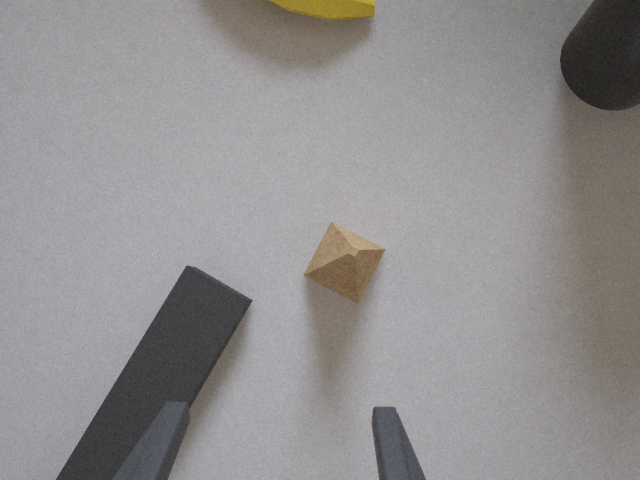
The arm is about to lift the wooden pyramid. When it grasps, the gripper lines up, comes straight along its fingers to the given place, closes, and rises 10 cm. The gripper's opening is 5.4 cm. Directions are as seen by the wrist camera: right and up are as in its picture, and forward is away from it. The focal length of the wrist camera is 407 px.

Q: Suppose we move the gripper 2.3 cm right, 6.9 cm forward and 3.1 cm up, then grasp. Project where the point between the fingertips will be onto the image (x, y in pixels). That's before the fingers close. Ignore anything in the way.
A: (343, 284)

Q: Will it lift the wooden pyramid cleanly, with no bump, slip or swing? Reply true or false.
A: false

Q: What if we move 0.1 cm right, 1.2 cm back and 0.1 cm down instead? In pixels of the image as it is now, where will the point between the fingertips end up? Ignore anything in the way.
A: (281, 435)

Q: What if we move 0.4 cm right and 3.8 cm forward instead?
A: (301, 371)

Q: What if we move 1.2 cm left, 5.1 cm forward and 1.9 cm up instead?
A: (265, 316)

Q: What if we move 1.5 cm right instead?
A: (333, 412)

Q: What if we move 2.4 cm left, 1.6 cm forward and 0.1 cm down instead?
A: (213, 394)

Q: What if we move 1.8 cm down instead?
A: (281, 473)

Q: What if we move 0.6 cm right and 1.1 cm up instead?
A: (302, 375)

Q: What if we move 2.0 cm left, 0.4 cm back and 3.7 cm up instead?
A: (210, 288)
